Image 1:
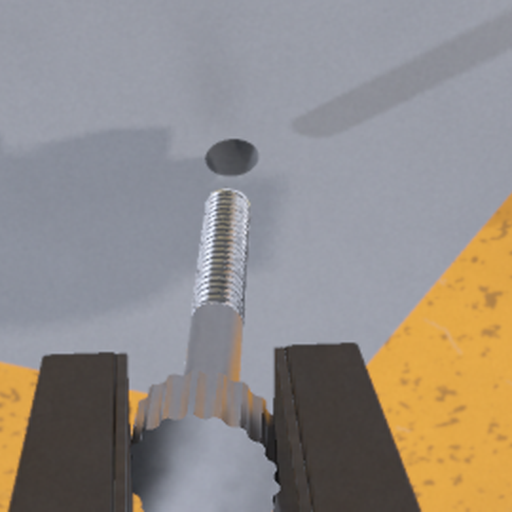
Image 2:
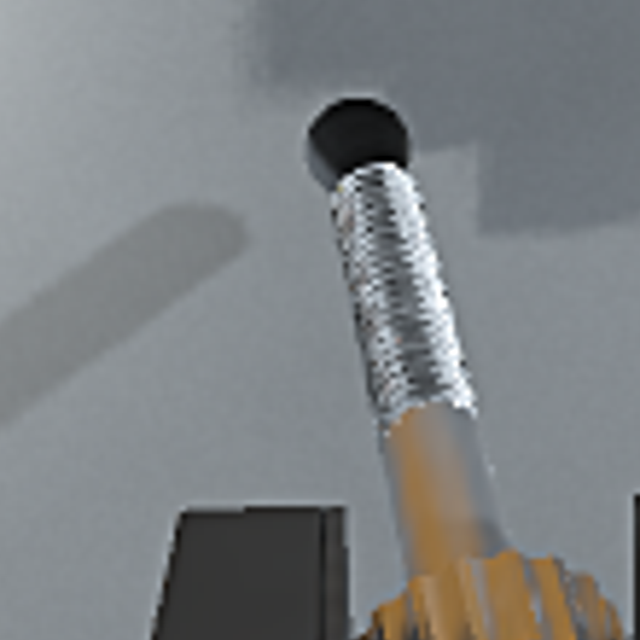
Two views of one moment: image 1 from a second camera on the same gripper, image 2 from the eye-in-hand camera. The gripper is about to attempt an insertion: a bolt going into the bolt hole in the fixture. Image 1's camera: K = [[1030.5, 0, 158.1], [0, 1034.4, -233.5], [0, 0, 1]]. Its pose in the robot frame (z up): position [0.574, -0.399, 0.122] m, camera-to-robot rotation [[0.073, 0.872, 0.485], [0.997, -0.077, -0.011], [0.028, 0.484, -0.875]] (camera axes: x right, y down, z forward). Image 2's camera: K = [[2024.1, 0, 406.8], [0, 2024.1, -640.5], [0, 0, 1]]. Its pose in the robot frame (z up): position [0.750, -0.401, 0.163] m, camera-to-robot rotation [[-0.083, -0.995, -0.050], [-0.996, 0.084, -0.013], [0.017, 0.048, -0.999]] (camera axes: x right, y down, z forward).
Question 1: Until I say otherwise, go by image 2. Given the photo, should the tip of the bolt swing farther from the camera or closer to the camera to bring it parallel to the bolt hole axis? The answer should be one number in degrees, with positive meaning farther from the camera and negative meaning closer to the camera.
15
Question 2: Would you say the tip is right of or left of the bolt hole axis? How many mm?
right, 1 mm
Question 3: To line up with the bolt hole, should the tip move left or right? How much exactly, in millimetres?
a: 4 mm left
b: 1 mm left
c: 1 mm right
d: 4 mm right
b
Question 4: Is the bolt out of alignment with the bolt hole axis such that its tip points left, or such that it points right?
left
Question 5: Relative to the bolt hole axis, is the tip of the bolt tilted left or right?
left
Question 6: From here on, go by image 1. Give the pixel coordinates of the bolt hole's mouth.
[232, 157]
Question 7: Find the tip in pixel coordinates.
[228, 206]
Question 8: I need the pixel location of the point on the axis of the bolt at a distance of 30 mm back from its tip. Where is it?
[209, 399]
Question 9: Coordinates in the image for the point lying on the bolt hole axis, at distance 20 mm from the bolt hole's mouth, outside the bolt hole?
[247, 295]
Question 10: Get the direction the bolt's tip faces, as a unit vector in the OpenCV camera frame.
[0.13, -0.24, 0.96]
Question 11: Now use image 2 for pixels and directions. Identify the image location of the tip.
[374, 199]
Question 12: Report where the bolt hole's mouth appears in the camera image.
[357, 149]
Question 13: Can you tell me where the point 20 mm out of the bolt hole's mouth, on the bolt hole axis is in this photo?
[355, 296]
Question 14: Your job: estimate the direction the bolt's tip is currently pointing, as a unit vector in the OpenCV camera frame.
[-0.17, -0.30, 0.94]
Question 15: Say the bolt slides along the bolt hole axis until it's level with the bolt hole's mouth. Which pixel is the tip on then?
[374, 148]
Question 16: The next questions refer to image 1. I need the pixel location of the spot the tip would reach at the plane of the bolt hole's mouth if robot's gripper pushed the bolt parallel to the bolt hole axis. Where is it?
[223, 158]
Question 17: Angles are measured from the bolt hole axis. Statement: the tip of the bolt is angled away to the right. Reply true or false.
true
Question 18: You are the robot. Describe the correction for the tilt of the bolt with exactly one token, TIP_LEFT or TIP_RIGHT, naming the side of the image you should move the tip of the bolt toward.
TIP_LEFT
